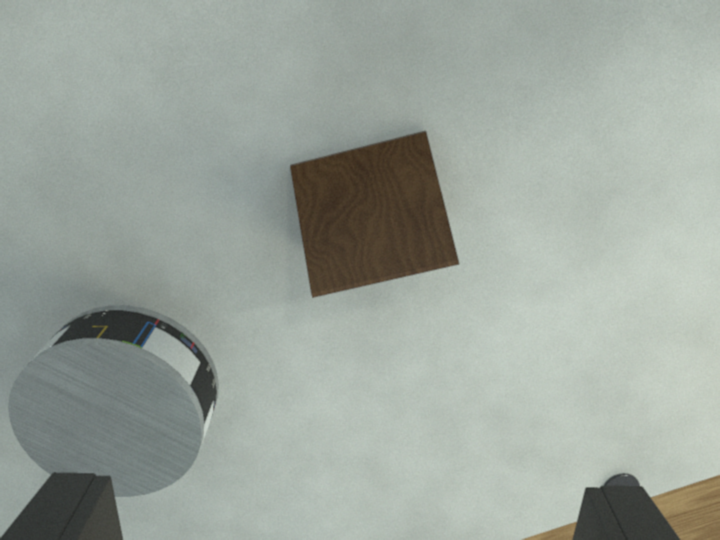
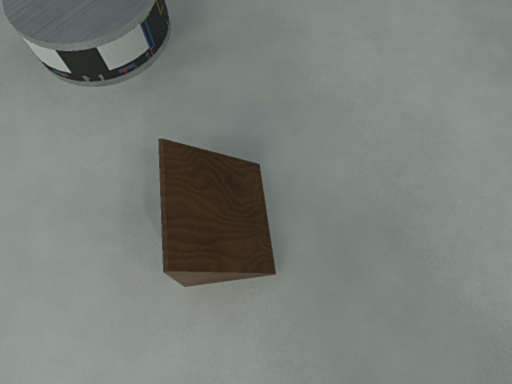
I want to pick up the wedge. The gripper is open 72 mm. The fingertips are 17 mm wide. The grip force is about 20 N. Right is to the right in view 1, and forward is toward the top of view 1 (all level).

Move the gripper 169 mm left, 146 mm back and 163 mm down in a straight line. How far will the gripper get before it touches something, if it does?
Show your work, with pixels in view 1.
Path of the gripper's tip: (347, 519) to (30, 472)
Height above the table: 175 mm to 12 mm
After 239 mm, a finger hits the can at (123, 463).
Answer: About 239 mm
